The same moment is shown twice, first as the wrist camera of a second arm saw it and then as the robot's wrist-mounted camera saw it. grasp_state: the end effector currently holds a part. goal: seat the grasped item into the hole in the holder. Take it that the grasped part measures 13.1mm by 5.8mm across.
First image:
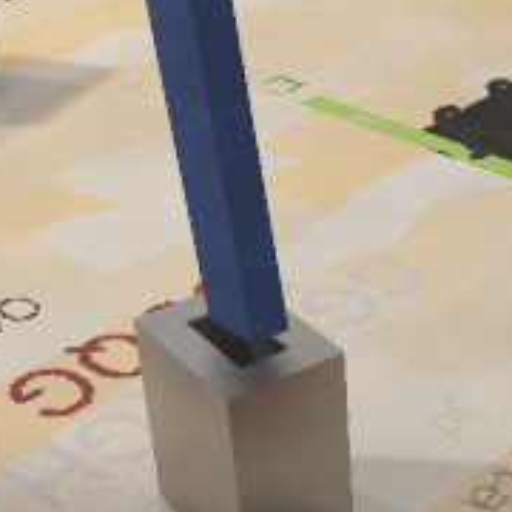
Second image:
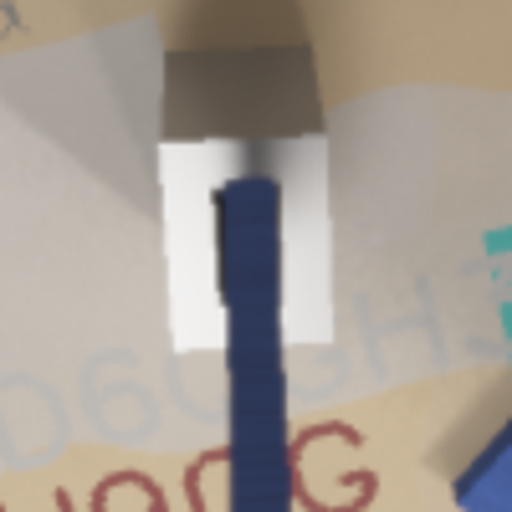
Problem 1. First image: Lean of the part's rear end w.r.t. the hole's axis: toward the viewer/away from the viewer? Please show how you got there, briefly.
Tip at [248, 324]
30 mm back along its center line: [208, 111]
If it were straight, that would be at [228, 122]
The difference has a component of 15.6 px away from the viewer
At about 3.22 px/mm, that's 15.6 / 3.22 = 4.8 mm
Its rear end leans asin(4.8 / 30) = 9° that way, so its tip points toward the viewer
Answer: Away

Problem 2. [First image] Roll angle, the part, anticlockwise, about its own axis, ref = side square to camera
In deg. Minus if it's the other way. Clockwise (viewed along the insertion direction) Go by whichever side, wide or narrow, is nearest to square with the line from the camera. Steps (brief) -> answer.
Across its tip, its midline runs from [230, 330] to [266, 317]
Square to the camera, that would run from [227, 327] to [268, 320]
So it's rolled about 24° anticlockwise
Answer: +24

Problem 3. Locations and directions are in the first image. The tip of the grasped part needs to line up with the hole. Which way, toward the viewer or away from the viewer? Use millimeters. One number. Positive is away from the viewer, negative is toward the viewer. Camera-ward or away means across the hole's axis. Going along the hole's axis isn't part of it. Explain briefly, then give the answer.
The first image: tip at [248, 324], hole at [236, 335]
The second image: tip at [249, 226], hole at [248, 245]
Let g be the gap along the axis, d the offset away from the first image's camera, and s the offset to the right in the first image
s ≈ 1.8 mm
In the first image it looks 1.3 mm out along the axis: 0.85 g + 0.53 d = 1.3
In the second image it looks -2.2 mm out along the axis: 0.41 g + 0.8 d - 0.43 s = -2.2
Solving: g = 3.9 mm, d = -3.8 mm
Answer: +3.8
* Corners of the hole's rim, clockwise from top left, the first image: [187, 322], [232, 304], [287, 348], [241, 367]
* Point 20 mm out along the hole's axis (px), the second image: [251, 321]
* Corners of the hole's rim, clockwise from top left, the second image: [212, 188], [278, 185], [283, 301], [219, 304]
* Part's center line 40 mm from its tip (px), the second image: [257, 452]
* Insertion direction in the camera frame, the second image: [0.00, -0.46, 0.89]
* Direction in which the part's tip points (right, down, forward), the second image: [0.00, -0.61, 0.79]
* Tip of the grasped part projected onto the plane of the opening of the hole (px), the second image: [248, 212]
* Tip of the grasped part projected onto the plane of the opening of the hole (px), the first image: [250, 348]

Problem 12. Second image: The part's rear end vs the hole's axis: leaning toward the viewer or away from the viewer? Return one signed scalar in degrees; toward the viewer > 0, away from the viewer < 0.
-10

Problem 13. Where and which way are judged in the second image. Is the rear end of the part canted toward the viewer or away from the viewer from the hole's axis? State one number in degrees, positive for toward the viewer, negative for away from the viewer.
-10
